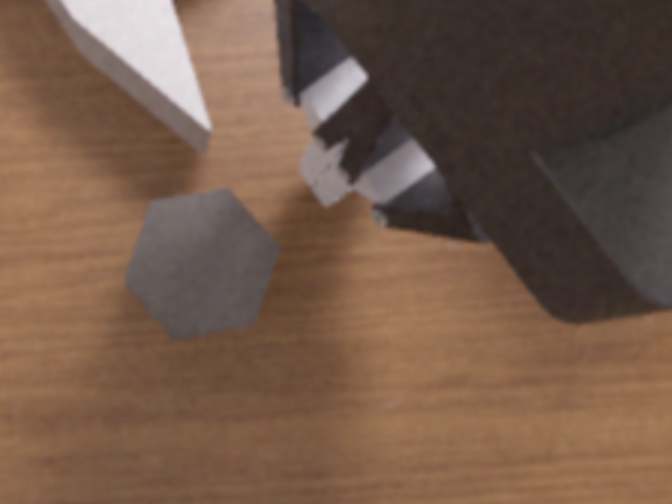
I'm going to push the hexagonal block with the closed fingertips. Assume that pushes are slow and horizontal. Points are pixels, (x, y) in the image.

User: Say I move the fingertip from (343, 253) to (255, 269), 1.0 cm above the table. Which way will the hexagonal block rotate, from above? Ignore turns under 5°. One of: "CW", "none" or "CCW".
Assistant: none
